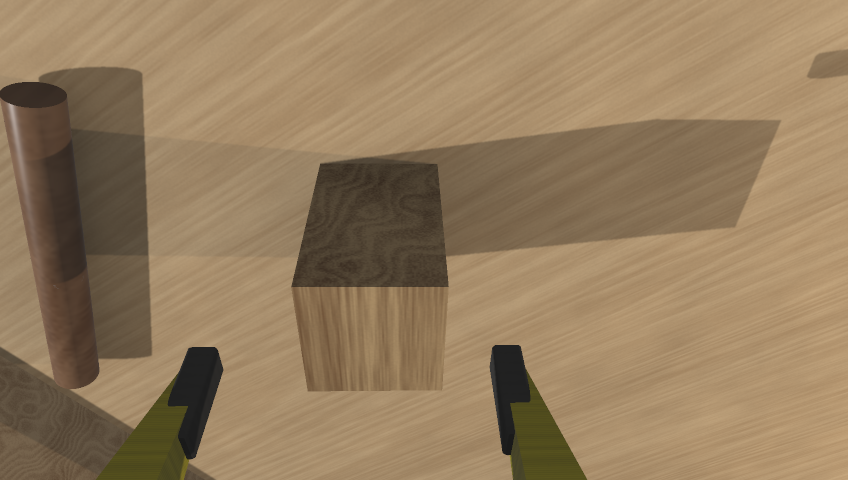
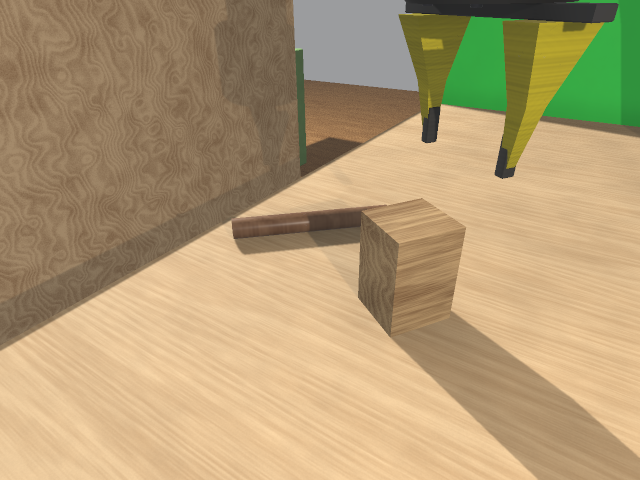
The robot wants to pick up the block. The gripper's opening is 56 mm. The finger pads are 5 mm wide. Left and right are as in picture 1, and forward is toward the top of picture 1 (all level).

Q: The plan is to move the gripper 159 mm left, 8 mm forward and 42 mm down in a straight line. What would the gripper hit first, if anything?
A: Nothing
